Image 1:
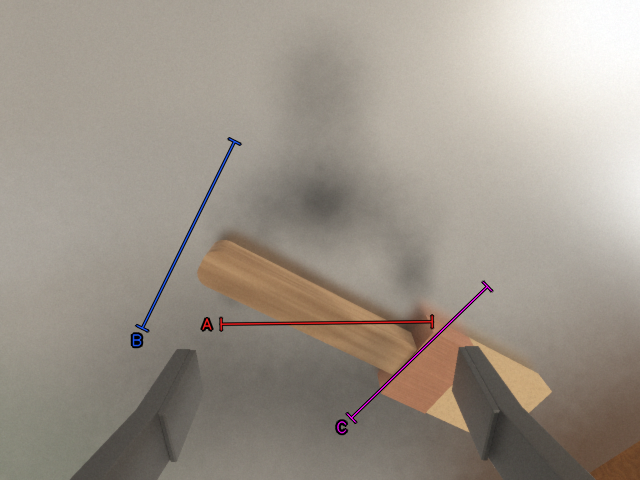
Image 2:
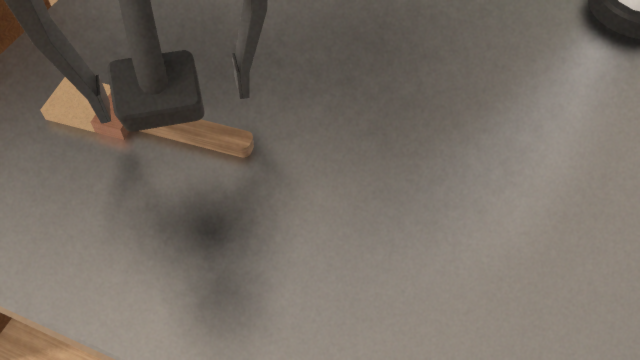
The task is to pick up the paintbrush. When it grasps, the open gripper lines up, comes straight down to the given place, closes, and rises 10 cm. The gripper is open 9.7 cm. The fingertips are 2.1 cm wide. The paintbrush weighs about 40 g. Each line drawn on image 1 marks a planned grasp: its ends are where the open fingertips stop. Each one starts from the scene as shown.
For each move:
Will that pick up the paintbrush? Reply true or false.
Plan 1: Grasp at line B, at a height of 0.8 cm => false
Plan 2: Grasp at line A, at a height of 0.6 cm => false
